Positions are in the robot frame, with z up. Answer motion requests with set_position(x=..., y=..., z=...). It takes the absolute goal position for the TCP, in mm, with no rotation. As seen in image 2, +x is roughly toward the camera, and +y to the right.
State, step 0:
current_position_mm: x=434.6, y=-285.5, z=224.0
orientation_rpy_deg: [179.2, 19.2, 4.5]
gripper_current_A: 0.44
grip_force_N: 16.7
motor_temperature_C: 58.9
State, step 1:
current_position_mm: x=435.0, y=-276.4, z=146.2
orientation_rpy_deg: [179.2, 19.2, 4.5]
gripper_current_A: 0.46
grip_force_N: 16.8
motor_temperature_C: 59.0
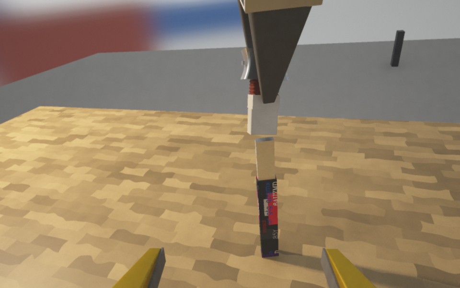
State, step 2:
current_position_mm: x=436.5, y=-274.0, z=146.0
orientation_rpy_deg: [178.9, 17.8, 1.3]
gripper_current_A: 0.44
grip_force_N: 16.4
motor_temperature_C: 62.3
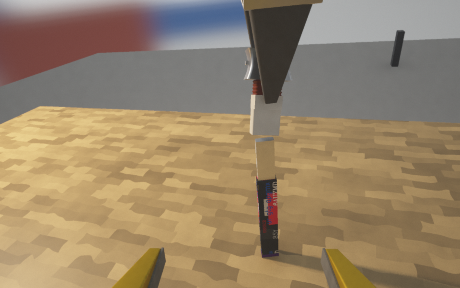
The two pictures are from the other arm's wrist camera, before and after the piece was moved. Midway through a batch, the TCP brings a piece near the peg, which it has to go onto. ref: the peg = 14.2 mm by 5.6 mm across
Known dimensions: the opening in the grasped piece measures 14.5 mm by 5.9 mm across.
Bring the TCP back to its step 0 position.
set_position(x=434.6, y=-285.5, z=224.0)

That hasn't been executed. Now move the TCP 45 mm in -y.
set_position(x=436.5, y=-319.0, z=146.0)

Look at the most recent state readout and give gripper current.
0.44 A
